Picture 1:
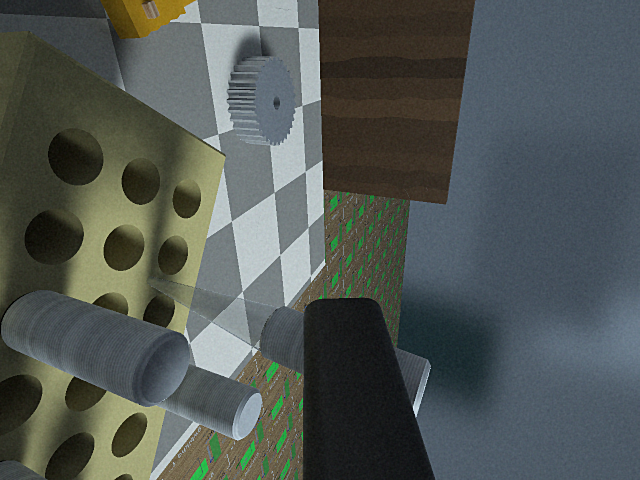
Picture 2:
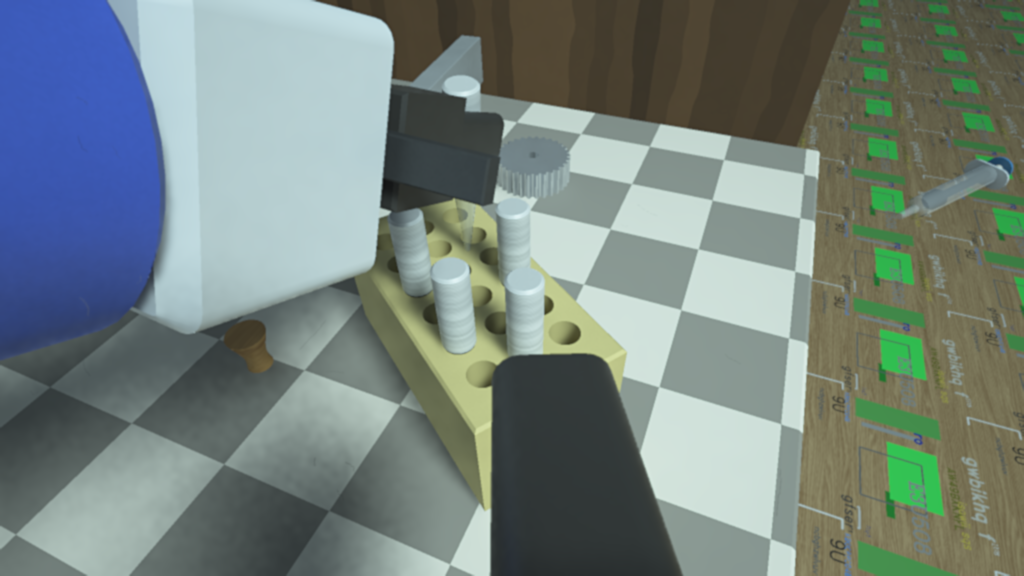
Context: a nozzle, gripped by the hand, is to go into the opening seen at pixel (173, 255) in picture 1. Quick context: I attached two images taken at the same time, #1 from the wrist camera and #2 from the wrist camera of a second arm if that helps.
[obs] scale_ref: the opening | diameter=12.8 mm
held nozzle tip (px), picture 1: (149, 280)
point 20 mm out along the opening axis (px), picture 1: (225, 267)
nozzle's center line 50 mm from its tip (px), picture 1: (297, 340)
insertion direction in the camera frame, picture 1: [-0.92, -0.16, 0.37]
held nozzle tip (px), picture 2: (467, 249)
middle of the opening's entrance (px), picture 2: (473, 235)
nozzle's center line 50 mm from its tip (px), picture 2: (464, 158)
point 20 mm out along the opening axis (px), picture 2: (470, 199)
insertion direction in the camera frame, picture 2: [0.02, 0.71, 0.70]
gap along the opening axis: 0.0003 m
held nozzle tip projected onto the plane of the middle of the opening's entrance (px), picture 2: (467, 249)
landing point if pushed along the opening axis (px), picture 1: (149, 280)
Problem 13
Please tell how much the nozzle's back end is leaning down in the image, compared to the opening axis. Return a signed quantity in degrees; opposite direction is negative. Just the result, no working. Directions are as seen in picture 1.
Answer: 5
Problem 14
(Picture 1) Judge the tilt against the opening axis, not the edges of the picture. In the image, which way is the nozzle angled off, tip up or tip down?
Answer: Tip up
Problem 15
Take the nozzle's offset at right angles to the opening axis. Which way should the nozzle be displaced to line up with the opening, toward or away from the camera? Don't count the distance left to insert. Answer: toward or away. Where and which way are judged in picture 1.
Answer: away
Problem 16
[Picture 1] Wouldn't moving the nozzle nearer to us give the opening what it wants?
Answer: No
